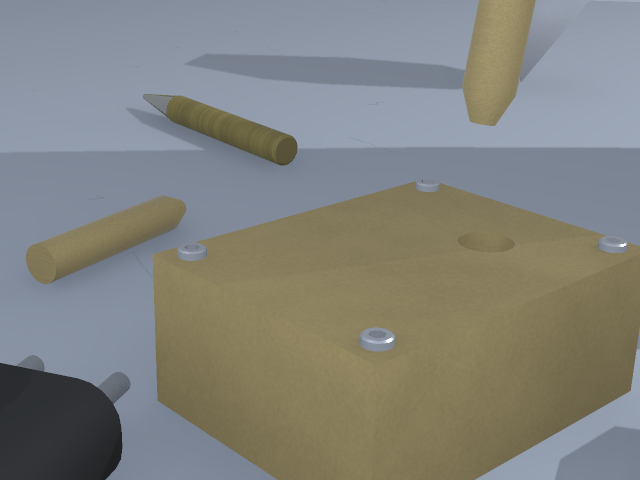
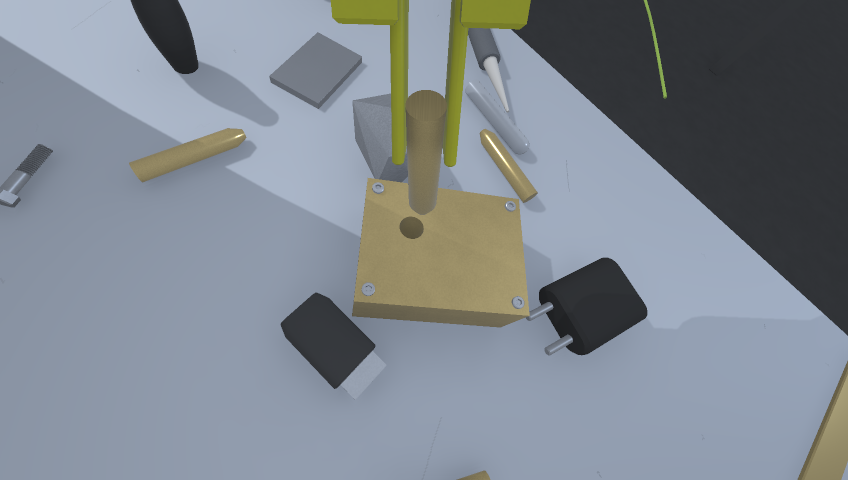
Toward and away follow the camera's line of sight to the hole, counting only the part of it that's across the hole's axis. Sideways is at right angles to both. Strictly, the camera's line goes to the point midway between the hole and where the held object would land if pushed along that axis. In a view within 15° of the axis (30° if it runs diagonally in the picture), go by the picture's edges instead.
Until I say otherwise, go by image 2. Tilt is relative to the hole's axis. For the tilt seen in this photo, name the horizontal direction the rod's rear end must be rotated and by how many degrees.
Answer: Right, 10°
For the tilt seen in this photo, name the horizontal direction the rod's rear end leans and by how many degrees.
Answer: Left, 10°
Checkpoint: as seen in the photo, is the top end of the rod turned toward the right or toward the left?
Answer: left
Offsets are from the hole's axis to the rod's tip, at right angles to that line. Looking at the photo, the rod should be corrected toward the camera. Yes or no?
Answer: No
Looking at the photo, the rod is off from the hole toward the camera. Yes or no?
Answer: Yes
